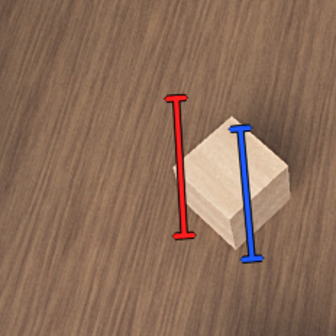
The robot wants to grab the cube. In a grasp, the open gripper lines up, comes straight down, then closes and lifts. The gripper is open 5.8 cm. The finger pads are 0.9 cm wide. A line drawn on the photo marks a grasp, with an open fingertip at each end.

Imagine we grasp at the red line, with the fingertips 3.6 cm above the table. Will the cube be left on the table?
Yes
